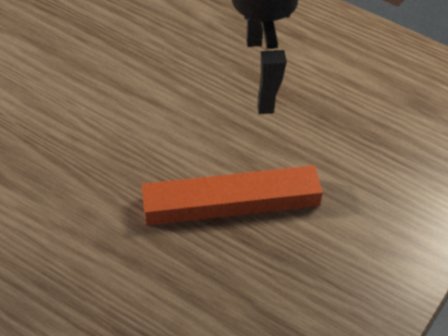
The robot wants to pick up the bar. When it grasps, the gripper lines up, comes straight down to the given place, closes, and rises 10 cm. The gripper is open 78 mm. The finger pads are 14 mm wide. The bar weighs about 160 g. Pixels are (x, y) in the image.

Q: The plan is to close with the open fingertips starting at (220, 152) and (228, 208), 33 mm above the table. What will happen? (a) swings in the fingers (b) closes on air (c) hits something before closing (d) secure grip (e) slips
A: b
